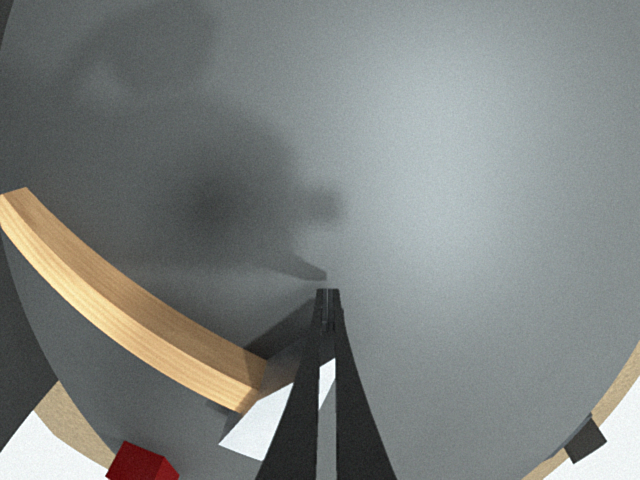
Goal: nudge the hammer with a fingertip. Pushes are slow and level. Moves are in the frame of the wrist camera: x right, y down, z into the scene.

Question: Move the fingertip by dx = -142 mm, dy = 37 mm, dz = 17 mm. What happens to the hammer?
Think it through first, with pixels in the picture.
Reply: The push goes from [327, 292] to [105, 331].
In the picture, it goes mostly left.
The center of mass is at [253, 396]. Projected to the push's height, it's at [255, 390].
The push's line passes above the center of mass.
Pushing left, above the center of mass, turns it counterclockwise.
Answer: It slides, and turns counterclockwise by about 25° (seen from above).
